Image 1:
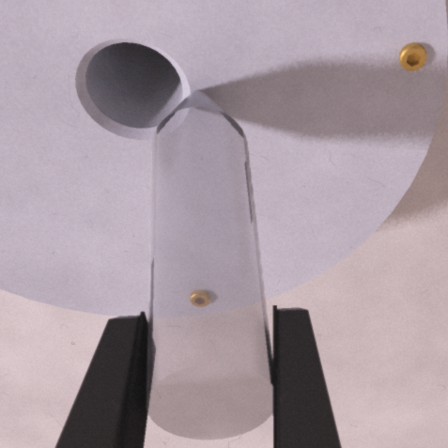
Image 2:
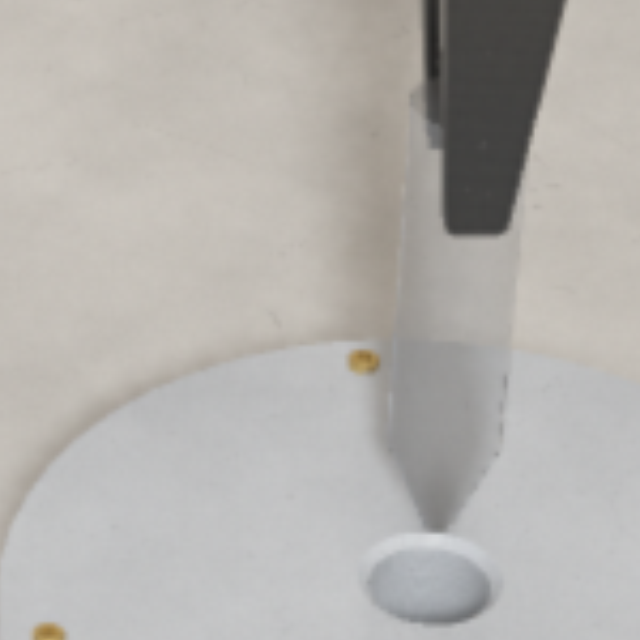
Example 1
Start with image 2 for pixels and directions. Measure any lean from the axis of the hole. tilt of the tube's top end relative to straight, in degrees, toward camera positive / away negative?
-5°
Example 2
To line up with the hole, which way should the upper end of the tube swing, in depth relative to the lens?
Toward the lens
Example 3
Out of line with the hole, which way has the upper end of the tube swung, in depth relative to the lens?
Away from the lens
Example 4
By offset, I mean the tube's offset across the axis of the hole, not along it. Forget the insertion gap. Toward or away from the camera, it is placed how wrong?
Too far away from the camera
